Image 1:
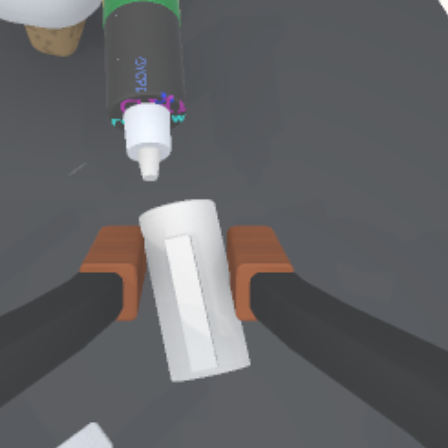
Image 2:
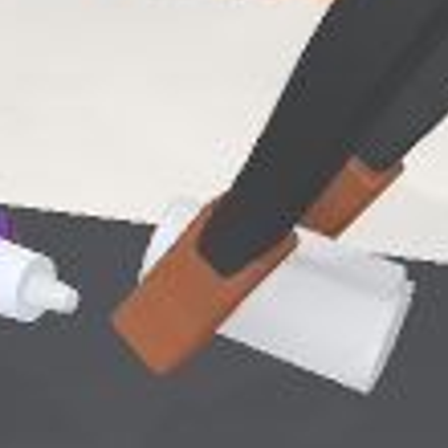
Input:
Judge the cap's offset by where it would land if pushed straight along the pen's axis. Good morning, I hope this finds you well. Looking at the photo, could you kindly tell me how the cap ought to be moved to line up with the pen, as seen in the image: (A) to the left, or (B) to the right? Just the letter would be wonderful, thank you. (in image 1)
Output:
A

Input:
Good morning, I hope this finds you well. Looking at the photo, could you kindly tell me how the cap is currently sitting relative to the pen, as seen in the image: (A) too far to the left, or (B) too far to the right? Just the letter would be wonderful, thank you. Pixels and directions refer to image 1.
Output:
B

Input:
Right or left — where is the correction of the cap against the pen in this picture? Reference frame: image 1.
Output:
Left

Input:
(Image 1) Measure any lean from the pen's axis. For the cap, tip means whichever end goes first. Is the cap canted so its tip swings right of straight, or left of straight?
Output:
Left

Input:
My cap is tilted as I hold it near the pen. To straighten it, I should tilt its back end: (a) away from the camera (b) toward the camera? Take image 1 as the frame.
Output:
b

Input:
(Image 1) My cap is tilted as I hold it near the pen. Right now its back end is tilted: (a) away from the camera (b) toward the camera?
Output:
a

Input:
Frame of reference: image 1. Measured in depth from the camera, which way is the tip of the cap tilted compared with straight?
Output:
Toward the camera

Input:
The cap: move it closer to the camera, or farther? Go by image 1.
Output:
Farther
